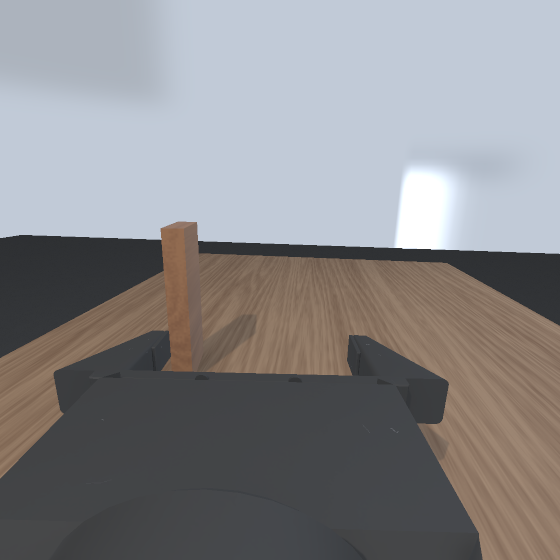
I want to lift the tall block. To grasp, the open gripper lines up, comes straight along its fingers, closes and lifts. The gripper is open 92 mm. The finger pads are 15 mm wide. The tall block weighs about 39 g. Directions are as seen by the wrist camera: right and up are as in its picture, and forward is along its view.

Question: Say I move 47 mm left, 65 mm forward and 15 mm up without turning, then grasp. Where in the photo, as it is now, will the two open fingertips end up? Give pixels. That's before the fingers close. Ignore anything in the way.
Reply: (135, 305) and (263, 308)

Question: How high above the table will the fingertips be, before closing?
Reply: 50 mm

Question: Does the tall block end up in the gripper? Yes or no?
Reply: Yes

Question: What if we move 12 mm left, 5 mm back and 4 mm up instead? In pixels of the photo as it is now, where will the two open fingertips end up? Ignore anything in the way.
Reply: (144, 337) and (326, 341)

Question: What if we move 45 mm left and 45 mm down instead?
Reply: (83, 430) and (260, 434)

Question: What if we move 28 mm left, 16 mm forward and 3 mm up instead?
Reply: (131, 333) and (293, 337)

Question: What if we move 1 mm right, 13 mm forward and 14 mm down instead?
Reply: (180, 364) and (345, 368)

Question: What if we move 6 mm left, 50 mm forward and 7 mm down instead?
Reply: (185, 338) and (322, 342)

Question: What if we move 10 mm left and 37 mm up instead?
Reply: (151, 272) and (328, 276)

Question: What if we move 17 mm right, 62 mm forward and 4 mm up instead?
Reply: (223, 320) and (352, 323)

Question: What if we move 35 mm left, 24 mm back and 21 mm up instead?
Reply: (74, 306) and (280, 310)
